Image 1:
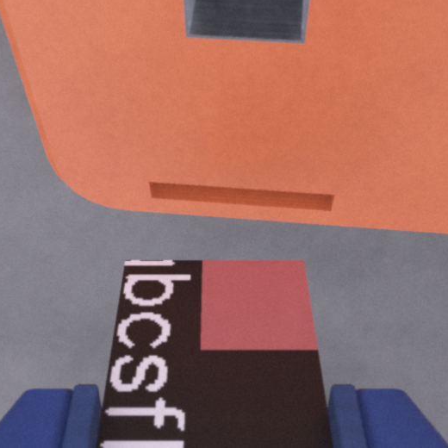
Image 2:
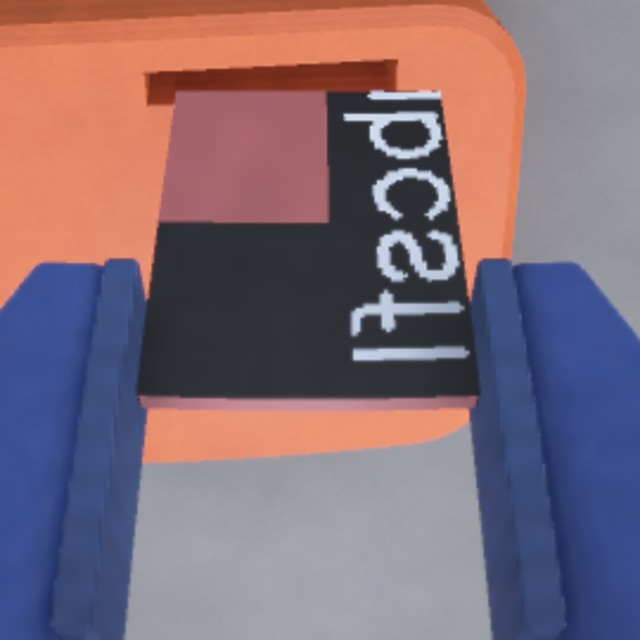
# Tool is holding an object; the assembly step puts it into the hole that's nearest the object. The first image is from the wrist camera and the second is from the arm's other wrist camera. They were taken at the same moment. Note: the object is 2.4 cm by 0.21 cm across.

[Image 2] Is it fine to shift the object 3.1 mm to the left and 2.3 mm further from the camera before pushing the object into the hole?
Not yet. Tilt the object's tail end 8° to the right and 16° nearer to the camera, pivoting on its leading end. Then make that move, and push it straight in.

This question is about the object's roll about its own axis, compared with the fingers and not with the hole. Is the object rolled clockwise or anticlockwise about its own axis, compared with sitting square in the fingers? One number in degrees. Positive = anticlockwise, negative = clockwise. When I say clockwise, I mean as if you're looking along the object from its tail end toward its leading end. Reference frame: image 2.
0
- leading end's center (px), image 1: (214, 265)
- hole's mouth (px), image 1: (240, 196)
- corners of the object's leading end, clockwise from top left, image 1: (125, 259), (303, 259), (302, 270), (126, 270)
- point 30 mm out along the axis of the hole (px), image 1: (220, 404)
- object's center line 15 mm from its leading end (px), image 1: (214, 350)
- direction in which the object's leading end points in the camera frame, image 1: [0.00, -0.61, 0.79]
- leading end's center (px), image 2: (308, 98)
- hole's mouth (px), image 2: (272, 82)
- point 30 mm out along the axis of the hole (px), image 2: (299, 249)
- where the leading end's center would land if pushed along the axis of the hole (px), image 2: (298, 56)
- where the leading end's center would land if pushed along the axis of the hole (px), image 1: (221, 206)

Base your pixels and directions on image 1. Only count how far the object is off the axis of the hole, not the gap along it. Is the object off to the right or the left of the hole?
It's off to the left.
